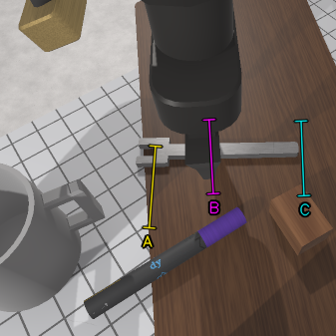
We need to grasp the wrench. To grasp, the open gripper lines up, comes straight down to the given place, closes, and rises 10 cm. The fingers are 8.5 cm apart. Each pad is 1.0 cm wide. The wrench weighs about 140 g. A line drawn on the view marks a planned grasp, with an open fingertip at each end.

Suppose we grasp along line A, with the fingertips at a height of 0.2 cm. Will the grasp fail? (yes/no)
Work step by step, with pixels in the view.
Open fingertips: (155, 146) and (149, 227)
Way in: a finger hits the wrench at (155, 143).
Answer: yes
